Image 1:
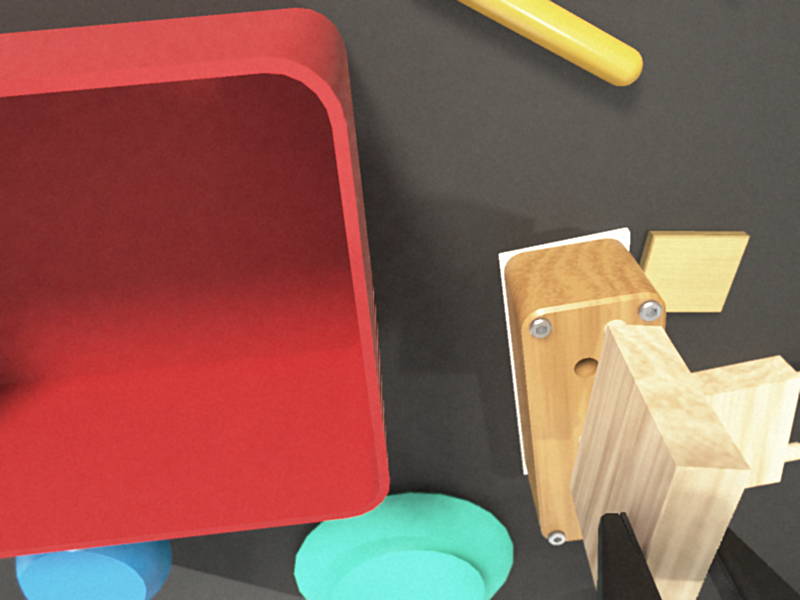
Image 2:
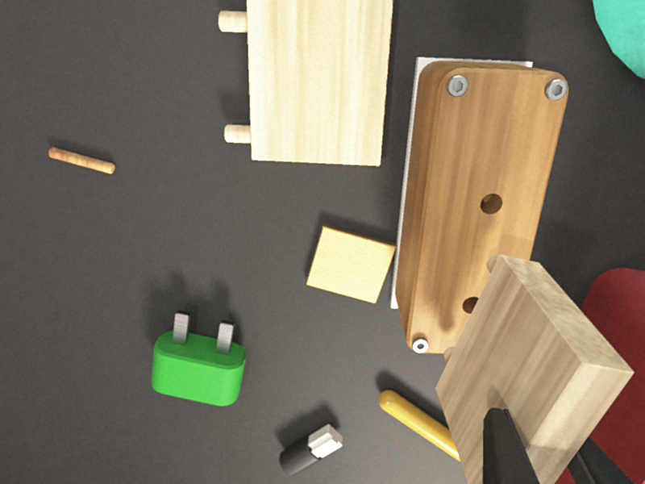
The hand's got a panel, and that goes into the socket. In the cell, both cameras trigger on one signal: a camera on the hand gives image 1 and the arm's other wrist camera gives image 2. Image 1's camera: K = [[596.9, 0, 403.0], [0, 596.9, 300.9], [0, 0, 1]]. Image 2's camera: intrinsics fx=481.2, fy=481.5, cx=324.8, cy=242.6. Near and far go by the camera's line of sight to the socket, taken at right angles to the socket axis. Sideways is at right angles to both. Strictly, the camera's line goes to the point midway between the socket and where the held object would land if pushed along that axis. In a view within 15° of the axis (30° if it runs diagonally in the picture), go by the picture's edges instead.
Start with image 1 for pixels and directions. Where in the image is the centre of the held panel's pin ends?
x=601, y=387
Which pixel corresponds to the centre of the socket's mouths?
x=588, y=416
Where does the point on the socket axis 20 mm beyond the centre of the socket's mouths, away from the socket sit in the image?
x=606, y=462
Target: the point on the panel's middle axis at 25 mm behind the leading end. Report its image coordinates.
x=623, y=444
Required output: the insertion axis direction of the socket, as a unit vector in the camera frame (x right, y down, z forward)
[-0.01, -0.54, 0.84]
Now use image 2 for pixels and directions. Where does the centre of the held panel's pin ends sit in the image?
x=472, y=309
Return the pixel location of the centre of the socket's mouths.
x=481, y=257
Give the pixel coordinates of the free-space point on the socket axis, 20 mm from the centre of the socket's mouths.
x=499, y=282
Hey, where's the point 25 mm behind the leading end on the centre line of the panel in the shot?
x=496, y=353
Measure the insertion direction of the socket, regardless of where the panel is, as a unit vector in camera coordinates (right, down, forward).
[0.00, -0.41, 0.91]
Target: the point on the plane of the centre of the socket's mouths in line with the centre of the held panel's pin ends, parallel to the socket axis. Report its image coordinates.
x=467, y=299
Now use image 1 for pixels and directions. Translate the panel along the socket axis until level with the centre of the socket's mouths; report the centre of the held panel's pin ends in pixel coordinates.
x=594, y=372
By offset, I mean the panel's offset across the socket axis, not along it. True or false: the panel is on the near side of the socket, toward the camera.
True
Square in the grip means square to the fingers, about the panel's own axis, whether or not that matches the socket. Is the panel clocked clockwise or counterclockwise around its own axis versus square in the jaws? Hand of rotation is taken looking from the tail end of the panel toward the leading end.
Clockwise
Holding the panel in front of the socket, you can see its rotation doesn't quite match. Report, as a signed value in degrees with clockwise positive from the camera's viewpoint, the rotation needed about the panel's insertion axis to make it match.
-12.4 degrees
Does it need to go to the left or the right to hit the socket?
left
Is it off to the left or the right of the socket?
right
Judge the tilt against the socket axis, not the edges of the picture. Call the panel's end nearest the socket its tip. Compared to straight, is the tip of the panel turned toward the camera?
No
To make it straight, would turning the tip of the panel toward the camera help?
Yes
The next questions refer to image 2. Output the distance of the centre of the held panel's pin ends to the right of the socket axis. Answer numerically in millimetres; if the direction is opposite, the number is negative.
-12.7
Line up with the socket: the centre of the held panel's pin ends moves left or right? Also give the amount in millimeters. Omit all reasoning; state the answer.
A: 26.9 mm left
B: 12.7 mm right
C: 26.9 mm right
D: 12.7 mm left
B
